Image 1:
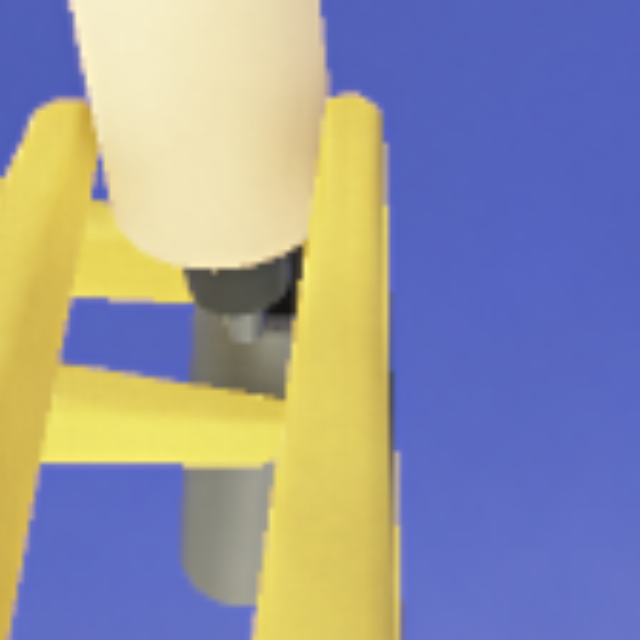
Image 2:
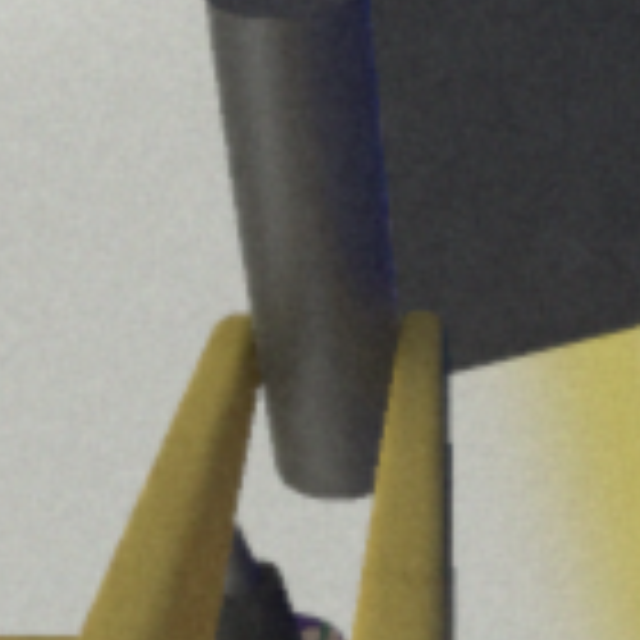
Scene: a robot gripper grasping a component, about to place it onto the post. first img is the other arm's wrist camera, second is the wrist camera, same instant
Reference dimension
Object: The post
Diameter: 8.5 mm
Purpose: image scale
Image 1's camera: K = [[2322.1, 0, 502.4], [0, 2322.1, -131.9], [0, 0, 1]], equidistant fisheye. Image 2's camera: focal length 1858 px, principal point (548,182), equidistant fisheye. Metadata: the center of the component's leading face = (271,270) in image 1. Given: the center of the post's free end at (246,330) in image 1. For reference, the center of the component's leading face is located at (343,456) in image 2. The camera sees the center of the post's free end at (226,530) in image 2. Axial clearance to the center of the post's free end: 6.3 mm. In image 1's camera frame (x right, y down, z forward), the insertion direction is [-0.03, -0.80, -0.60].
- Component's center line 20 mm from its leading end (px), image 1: (257,405)
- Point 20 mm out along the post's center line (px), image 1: (273,494)
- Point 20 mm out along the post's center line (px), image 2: (175,335)
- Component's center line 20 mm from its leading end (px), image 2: (319,270)
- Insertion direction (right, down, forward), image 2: [0.15, 0.91, 0.38]
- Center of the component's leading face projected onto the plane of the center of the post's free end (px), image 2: (357,516)
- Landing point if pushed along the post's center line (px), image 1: (263,215)

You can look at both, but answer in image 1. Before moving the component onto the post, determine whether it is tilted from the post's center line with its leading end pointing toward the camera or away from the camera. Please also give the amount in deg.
8.5° toward

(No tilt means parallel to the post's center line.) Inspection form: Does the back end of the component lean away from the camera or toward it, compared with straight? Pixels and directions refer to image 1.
The back end leans 8.5° away from the camera.

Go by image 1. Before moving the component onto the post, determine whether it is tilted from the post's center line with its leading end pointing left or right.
Right

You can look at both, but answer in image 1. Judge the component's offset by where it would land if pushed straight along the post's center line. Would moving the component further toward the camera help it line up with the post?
Yes

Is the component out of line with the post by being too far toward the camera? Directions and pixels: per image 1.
No

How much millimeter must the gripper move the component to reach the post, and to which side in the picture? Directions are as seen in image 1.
2.6 mm to the left

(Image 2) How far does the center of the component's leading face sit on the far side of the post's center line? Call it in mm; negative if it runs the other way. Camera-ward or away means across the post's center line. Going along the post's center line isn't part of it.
-3.2

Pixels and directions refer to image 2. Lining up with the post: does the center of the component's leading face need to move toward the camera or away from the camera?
Away
